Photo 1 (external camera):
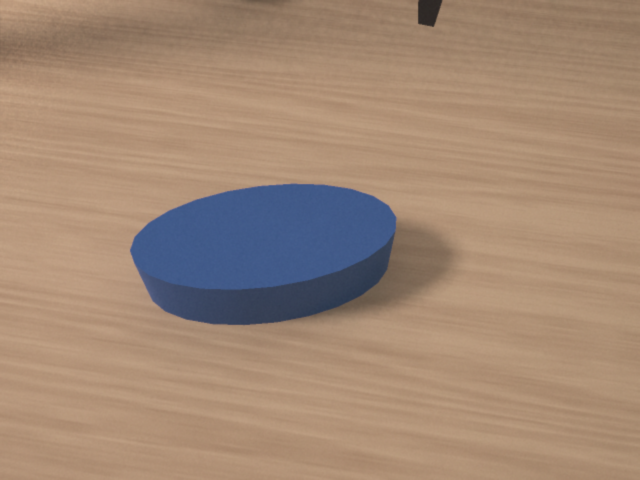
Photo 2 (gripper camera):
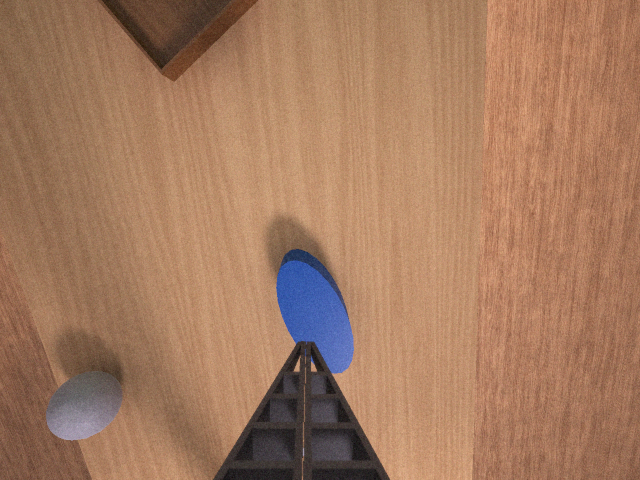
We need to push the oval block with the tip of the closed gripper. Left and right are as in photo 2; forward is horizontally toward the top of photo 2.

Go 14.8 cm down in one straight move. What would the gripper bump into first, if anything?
The oval block
